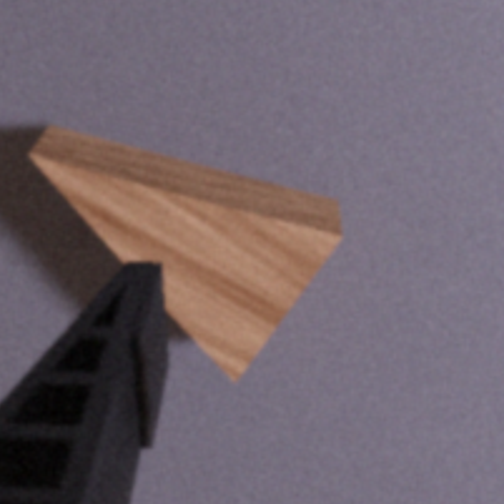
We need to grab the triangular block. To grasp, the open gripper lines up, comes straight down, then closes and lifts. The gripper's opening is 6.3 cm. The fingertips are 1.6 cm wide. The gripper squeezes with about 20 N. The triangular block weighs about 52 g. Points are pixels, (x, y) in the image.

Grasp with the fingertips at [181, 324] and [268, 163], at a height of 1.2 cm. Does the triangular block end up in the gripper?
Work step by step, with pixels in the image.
Way in: clear.
The fingers overlap it by 2.0 cm from their tips.
Width at the pads: 4.8 cm
Once gripped, the pads press on it about 20° from head-on.
Weight: about 52 g
Center of mass: [206, 242], 0.6 cm horizontally from the middle of where it's gripped
The pads can hold that.
Answer: Yes.
